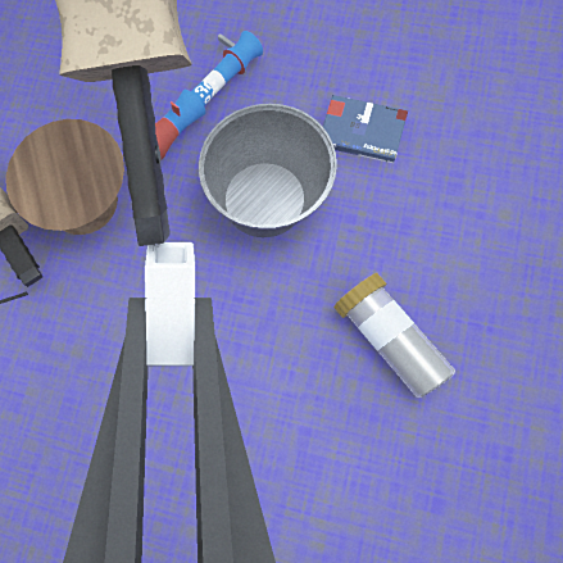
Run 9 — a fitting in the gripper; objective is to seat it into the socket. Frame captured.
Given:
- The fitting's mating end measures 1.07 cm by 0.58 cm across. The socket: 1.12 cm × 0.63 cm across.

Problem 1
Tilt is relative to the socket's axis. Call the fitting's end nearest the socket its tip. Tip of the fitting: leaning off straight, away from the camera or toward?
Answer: Toward
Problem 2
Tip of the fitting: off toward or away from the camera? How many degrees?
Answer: Toward, 9°
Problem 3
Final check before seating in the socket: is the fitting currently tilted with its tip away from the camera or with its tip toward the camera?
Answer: It is tilted with its tip 9° toward the camera.
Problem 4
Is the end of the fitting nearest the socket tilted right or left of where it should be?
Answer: right
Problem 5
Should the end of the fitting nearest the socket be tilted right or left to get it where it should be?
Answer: left
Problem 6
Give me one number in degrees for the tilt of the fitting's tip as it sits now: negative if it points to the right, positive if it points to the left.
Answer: -8°
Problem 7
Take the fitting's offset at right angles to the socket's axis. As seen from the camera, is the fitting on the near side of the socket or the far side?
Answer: far
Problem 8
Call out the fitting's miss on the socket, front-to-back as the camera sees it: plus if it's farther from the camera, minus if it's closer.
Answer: +2.4 mm
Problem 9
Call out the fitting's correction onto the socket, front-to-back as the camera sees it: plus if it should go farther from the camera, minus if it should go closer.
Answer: -2.4 mm
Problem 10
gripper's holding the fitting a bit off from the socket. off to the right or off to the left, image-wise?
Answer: to the left
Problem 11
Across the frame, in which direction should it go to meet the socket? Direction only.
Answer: right
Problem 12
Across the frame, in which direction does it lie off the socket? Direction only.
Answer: left
